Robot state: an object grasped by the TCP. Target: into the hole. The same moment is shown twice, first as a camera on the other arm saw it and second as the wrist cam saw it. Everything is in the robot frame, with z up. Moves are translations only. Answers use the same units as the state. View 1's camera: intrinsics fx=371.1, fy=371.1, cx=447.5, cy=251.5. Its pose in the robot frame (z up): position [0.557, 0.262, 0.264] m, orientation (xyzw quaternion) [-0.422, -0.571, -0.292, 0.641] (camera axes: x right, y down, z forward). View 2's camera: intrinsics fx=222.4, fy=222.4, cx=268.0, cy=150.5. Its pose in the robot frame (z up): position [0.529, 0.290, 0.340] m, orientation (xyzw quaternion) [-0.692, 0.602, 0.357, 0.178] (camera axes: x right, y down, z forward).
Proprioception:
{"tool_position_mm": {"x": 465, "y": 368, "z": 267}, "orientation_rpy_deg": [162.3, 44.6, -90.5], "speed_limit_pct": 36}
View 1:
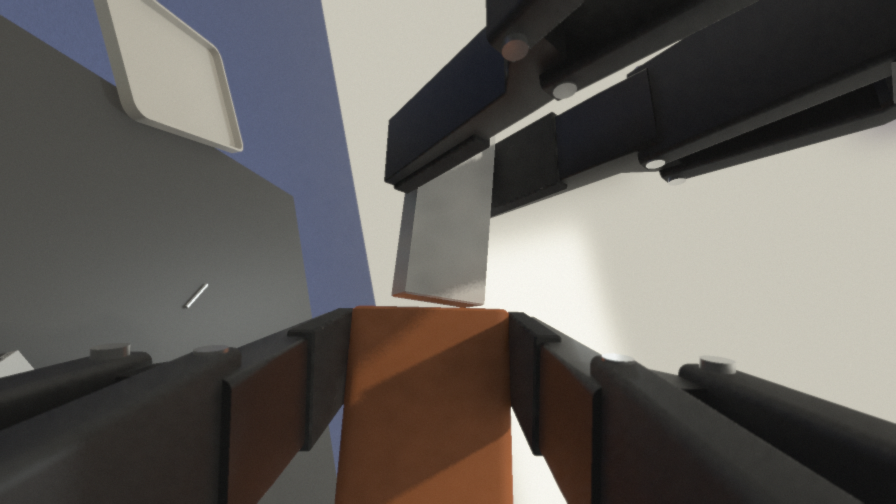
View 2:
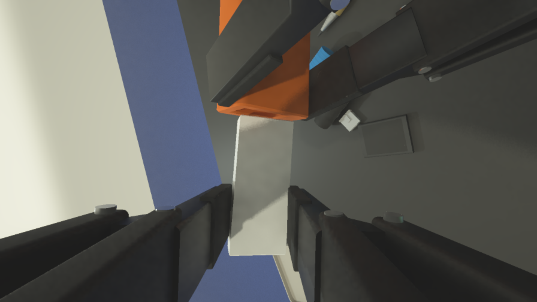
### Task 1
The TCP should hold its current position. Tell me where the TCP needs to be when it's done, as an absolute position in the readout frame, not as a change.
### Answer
{"x": 465, "y": 368, "z": 267}

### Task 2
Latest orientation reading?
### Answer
[162.3, 44.6, -90.5]
